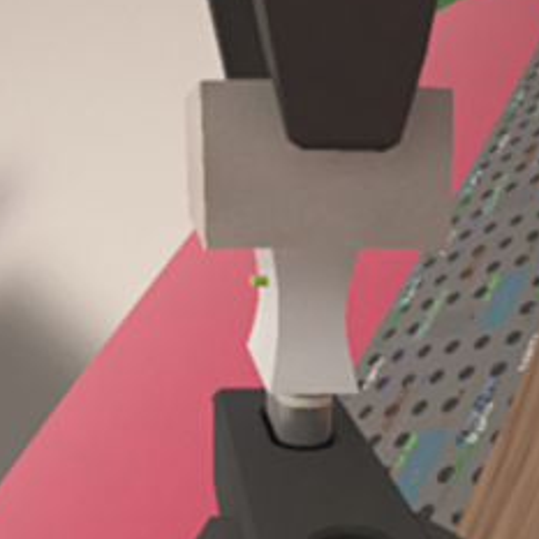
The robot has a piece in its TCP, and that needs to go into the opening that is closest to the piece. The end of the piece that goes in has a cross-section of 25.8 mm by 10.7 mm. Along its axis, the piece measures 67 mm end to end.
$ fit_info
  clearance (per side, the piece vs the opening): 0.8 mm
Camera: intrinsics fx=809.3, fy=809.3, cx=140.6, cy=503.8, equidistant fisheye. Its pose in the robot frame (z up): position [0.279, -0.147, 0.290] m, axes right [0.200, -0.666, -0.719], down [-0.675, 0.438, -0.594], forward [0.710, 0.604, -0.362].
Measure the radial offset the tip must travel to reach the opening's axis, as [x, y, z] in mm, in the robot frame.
[0.0, 0.0, 0.0]

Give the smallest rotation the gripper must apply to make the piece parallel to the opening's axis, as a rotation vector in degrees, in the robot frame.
[0, 0, 0]

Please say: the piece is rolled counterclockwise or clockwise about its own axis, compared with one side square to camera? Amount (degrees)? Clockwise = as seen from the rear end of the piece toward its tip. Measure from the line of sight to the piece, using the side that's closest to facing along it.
counterclockwise, 10°

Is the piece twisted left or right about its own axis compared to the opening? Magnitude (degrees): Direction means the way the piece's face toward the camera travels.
0°

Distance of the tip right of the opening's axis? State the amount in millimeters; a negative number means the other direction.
0.0
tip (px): (296, 423)
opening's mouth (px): (296, 424)
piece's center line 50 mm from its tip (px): (299, 179)

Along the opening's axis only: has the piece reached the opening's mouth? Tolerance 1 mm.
yes
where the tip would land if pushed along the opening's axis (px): (296, 424)
